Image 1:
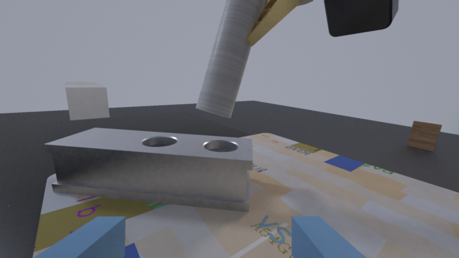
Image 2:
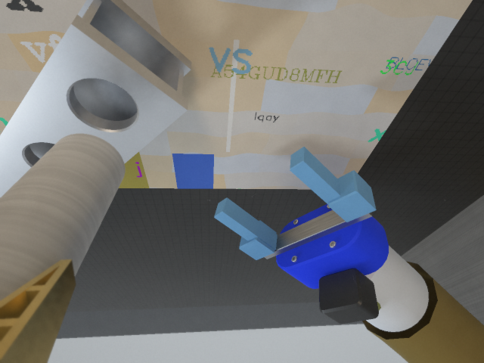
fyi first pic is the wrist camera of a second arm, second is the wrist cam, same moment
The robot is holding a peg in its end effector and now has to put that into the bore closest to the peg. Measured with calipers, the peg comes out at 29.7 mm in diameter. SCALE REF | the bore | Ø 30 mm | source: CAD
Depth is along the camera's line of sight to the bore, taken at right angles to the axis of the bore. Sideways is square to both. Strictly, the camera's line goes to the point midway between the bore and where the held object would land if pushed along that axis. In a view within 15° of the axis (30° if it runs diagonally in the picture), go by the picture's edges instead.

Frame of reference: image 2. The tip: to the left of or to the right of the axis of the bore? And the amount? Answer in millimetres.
2.1 mm right

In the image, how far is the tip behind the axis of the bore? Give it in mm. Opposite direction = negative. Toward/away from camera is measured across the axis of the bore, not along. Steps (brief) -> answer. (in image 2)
Image 2: tip at (89, 164), bore at (104, 107)
Image 1: tip at (213, 113), bore at (221, 145)
Let g be the gap along the axis, d the offset away from image 2's camera, and s the offset to the right in image 2
s ≈ 2.1 mm
In image 2 it looks 25.3 mm out along the axis: 0.68 g + 0.73 d - 0.01 s = 25.3
In image 1 it looks 26.1 mm out along the axis: 0.94 g - 0.04 d - 0.33 s = 26.1
Solving: g = 28.8 mm, d = 7.8 mm
Answer: +7.8

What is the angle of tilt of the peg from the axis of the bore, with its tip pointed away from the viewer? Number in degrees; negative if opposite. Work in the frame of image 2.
+16

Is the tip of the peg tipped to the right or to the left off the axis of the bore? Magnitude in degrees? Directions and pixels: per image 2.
9 degrees right
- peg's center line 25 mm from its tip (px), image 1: (221, 83)
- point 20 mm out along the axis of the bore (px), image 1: (221, 123)
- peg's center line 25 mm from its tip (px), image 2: (64, 200)
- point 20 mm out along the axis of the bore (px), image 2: (93, 137)
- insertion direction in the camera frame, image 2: [-0.06, -0.80, 0.60]
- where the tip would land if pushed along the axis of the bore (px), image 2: (104, 120)
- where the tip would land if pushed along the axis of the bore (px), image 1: (212, 146)

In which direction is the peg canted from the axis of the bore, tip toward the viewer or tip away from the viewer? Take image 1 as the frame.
toward
